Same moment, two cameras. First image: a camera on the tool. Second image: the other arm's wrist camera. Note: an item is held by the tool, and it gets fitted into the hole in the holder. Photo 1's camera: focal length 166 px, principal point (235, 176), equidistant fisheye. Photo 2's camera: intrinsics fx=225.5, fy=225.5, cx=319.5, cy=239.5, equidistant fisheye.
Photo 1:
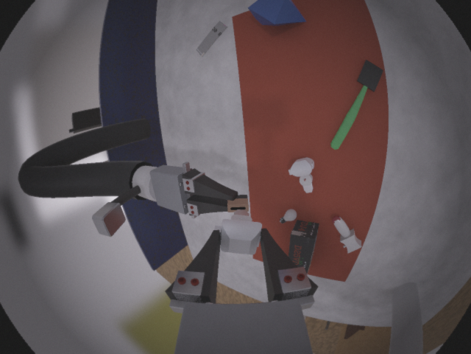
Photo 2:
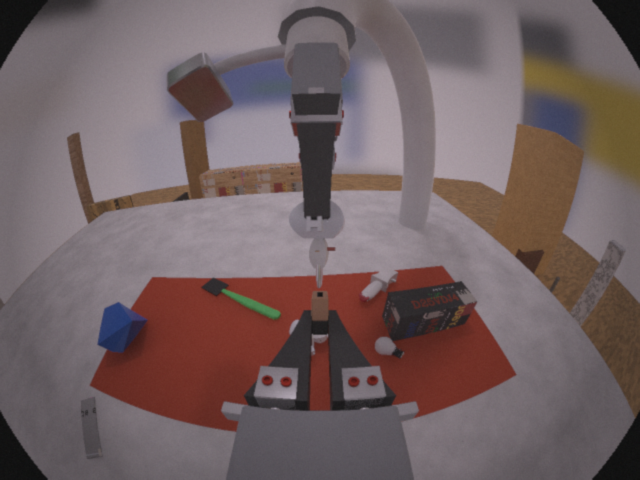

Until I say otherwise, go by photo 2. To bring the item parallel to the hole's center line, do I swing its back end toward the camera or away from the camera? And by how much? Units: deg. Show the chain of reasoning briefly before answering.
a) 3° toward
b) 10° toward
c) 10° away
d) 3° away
If it were straight, the item would be seen about 80° from end-on
It's seen about 77° from end-on
Its back end leans 80 - 77 = 3° toward the camera, so its tip points away from the camera
=> d

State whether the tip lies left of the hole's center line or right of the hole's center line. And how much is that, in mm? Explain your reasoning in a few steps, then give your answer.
Tip at (319, 286), hole at (319, 294)
Gap along the axis ≈ 4.5 mm
Pushed straight in, it lands at (319, 293)
Its miss has a component of 0.4 px left
Scale that way ≈ 1.52 px/mm
Offset = 0.4 / 1.52 = 0.3 mm
=> 0.3 mm left

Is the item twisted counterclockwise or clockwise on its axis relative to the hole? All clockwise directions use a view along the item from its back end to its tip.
clockwise

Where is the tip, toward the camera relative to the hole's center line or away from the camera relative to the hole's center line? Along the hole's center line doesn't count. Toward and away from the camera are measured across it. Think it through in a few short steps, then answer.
Photo 2: tip at (319, 286), hole at (319, 294)
Photo 1: tip at (241, 210), hole at (238, 208)
Let g be the gap along the axis, d the offset away from photo 2's camera, and s the offset to the right in photo 2
s ≈ -0.3 mm
In photo 2 it looks 5.2 mm out along the axis: 0.98 g + 0.2 d = 5.2
In photo 1 it looks 3.9 mm across the axis (right is positive): 1.0 d + 0.01 s = 3.9
Solving: g = 4.5 mm, d = 3.9 mm
=> away
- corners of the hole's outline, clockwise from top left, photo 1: (230, 207), (245, 207), (245, 209), (230, 209)
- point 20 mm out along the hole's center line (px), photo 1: (238, 219)
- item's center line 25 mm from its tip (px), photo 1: (240, 224)
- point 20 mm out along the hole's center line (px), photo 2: (319, 263)
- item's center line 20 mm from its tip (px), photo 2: (319, 256)
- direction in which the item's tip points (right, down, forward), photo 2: [0.00, 1.00, 0.02]
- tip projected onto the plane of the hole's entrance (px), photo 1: (241, 208)

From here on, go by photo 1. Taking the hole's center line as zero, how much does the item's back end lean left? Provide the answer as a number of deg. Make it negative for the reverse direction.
+4
